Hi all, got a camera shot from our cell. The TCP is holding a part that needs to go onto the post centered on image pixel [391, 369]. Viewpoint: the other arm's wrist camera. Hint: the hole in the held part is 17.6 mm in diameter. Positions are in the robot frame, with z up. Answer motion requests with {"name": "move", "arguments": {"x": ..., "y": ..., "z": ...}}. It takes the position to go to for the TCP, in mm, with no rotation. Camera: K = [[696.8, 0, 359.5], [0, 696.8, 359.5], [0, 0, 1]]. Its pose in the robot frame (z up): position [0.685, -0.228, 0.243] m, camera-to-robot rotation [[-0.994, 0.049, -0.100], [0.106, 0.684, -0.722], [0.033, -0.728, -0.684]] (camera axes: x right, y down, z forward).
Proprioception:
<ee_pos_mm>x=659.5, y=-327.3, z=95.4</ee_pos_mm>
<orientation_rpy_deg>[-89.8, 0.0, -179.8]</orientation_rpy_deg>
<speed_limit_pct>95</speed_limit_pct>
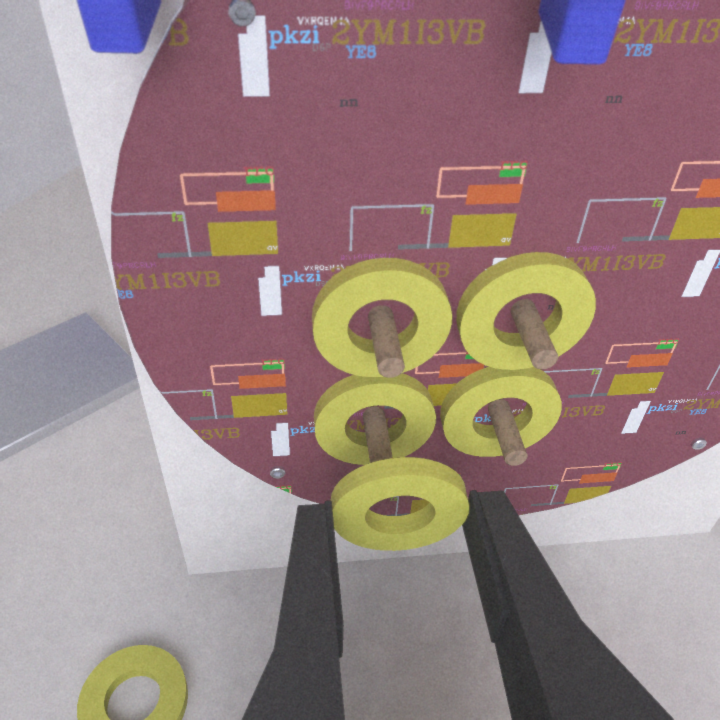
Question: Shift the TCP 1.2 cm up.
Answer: {"name": "move", "arguments": {"x": 659.5, "y": -327.3, "z": 107.4}}
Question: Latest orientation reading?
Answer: [-89.8, 0.0, -179.8]
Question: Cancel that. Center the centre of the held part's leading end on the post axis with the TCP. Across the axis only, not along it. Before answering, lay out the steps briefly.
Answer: Now at x=659.5, y=-327.3, z=95.4
Move by x=2.4, y=0.0, z=35.1
x: 659.5 + 2.4 = 661.9
y: -327.3 + 0.0 = -327.3
z: 95.4 + 35.1 = 130.5
Answer: {"name": "move", "arguments": {"x": 661.9, "y": -327.3, "z": 130.5}}
